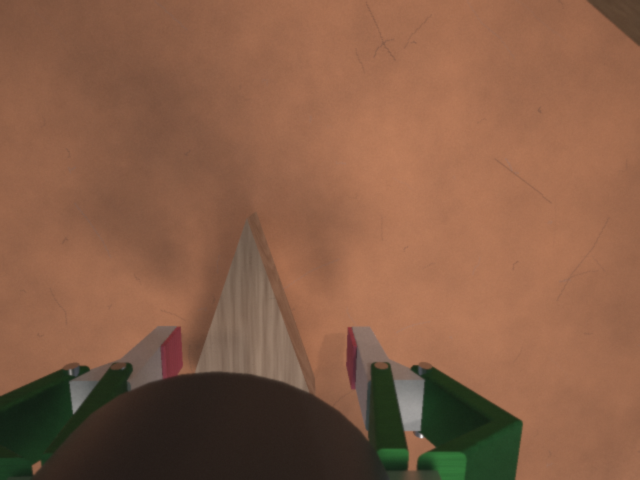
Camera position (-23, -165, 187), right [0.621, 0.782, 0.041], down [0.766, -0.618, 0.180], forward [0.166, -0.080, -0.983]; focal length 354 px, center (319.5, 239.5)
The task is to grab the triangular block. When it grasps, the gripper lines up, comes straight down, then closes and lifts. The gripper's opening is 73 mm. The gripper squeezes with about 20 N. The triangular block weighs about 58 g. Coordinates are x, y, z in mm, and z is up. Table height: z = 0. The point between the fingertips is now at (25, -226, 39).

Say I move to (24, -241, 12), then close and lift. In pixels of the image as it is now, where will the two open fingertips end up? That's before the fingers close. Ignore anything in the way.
(179, 337) and (319, 337)

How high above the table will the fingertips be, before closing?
12 mm

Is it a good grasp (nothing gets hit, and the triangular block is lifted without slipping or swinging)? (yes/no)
yes

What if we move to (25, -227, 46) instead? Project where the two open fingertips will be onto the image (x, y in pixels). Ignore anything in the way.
(176, 354) and (347, 353)

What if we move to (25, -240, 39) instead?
(159, 364) and (323, 364)
